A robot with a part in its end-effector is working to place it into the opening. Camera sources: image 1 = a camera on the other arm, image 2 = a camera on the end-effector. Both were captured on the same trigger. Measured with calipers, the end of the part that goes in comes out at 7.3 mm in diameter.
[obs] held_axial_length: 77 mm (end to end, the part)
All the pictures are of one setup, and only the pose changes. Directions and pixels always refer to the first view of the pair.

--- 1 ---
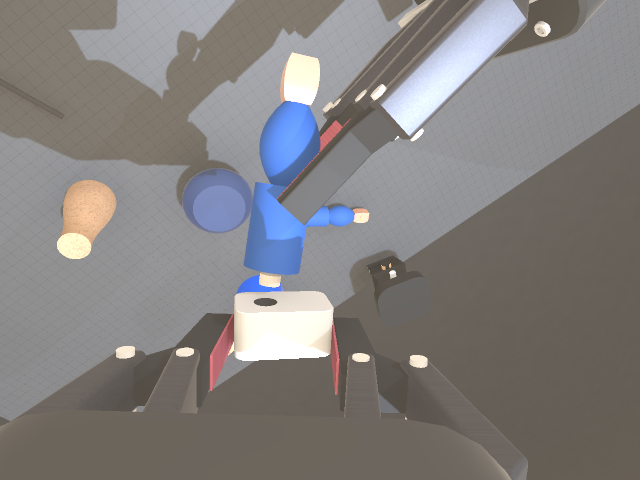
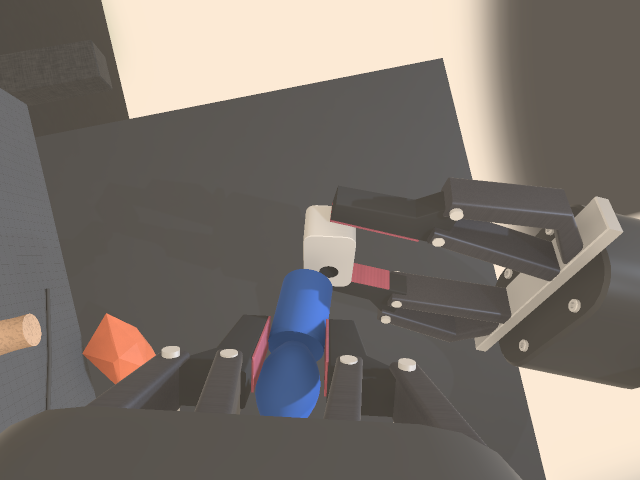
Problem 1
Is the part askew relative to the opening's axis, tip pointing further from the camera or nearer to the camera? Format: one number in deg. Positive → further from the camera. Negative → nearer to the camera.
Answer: -6

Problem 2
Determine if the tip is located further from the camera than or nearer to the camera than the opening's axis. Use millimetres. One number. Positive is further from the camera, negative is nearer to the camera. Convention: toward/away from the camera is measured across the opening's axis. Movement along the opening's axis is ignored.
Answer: 7.6

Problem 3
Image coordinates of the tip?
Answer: (269, 284)

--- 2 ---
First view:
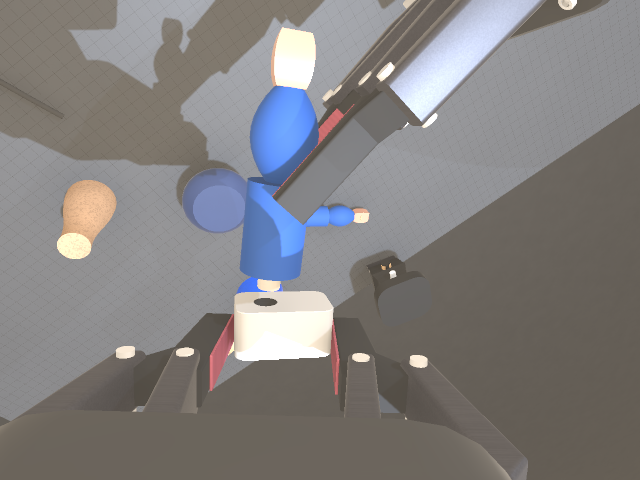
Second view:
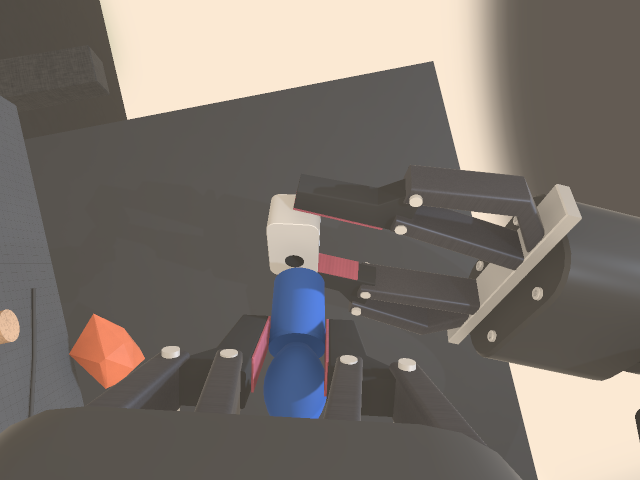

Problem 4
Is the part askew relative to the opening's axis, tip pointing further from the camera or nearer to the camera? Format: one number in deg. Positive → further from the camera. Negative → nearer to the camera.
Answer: 2

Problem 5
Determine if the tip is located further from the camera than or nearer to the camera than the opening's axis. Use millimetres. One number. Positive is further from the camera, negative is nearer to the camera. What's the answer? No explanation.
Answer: -2.5

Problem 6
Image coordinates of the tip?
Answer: (268, 287)

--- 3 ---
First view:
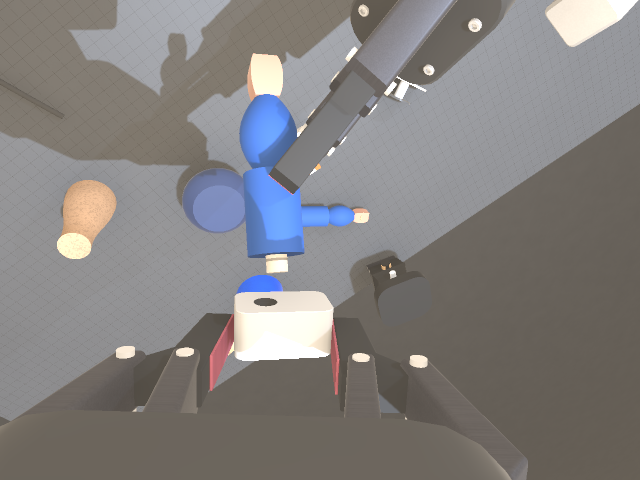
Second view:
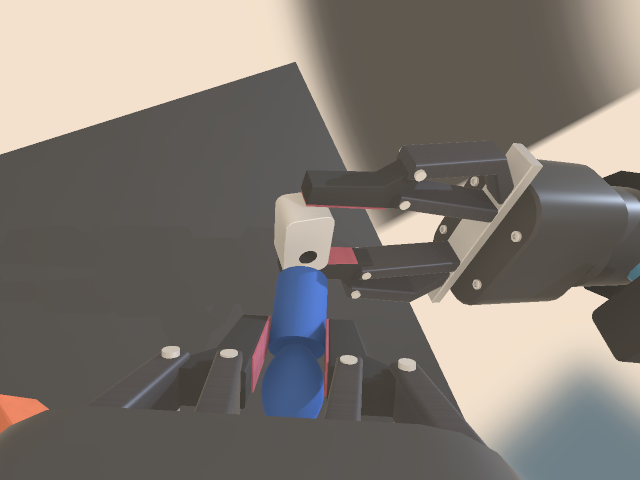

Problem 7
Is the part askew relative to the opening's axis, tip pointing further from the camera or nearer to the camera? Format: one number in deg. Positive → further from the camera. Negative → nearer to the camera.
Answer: -20

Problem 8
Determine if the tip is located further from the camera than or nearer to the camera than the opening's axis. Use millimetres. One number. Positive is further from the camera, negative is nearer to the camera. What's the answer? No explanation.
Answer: 5.4

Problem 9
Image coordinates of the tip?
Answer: (277, 272)

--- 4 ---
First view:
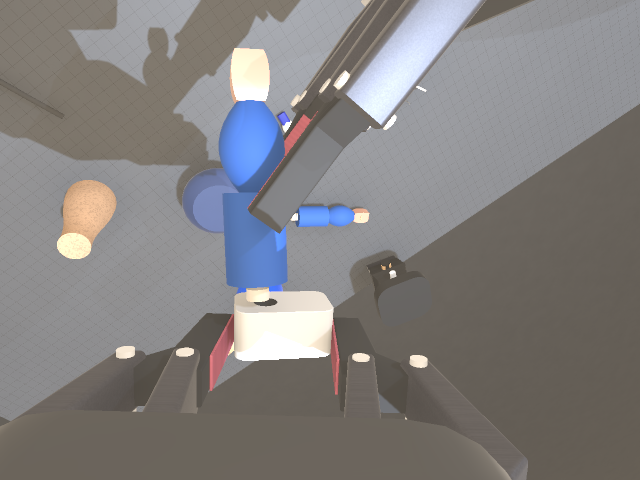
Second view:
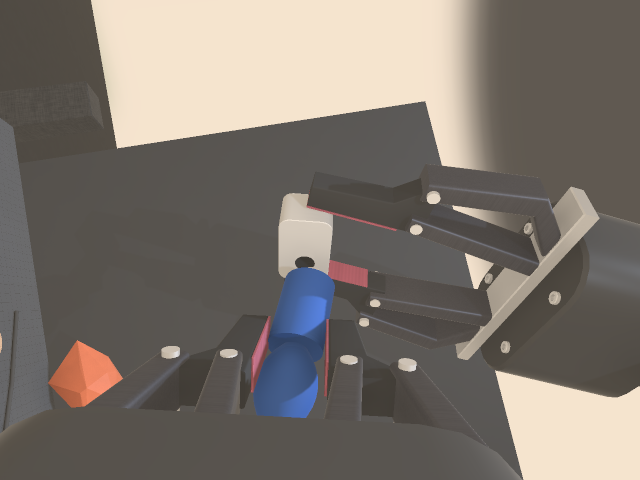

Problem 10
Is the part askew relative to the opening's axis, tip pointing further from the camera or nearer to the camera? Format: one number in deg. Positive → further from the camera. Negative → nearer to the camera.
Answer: -7

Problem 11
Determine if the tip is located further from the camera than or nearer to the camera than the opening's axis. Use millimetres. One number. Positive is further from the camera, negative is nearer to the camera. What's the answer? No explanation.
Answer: -3.6

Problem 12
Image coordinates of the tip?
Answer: (258, 299)
